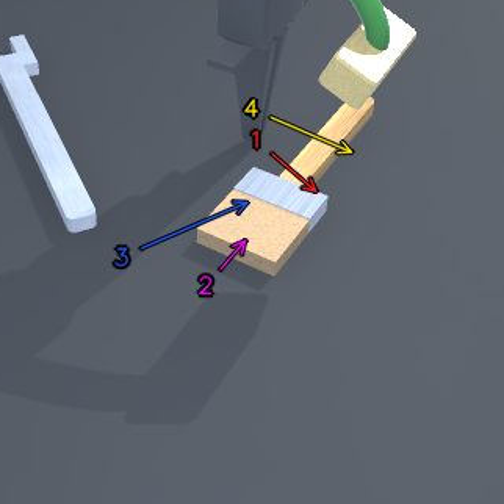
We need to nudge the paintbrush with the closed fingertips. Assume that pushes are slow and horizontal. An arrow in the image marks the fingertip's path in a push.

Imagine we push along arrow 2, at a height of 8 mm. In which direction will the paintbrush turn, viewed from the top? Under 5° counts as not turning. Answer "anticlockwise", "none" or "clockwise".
none
